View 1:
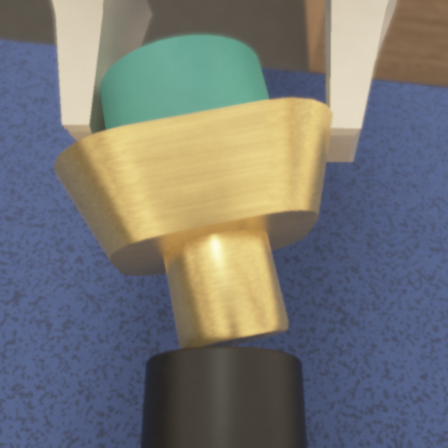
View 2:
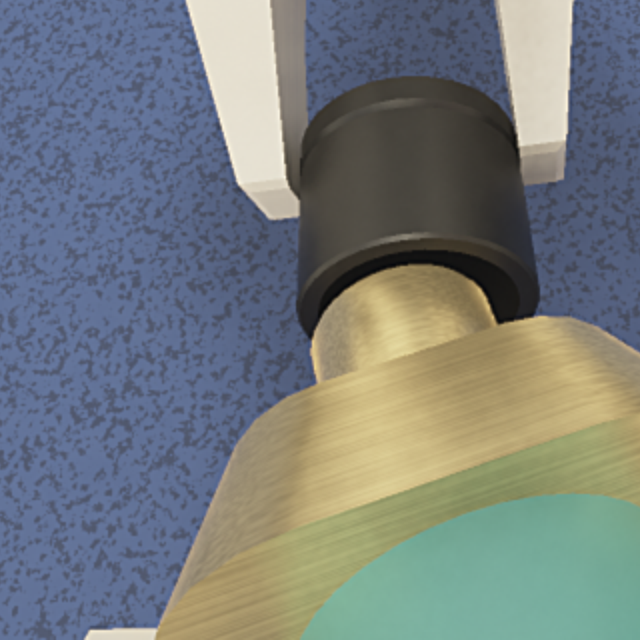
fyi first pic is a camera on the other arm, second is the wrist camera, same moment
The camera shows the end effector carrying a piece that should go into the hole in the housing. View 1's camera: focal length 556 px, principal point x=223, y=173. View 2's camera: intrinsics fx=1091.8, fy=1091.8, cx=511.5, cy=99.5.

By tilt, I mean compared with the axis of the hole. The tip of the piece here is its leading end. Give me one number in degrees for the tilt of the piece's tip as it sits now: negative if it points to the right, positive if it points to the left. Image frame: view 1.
-12°
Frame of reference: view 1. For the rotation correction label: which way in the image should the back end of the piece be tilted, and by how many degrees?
Right, 12°
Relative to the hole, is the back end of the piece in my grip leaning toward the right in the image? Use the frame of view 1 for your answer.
No
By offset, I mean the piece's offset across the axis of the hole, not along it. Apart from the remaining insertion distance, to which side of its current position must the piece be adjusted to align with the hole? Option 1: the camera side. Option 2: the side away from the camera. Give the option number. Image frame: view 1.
2
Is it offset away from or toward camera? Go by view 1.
Toward
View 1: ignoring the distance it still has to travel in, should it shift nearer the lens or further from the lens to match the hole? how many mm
further from the lens, 1.6 mm
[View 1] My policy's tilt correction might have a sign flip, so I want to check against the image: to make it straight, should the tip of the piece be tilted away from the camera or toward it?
The tip should be tilted toward the camera.
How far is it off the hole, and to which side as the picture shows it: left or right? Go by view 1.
2.0 mm to the right
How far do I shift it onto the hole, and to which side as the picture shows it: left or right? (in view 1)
2.0 mm to the left
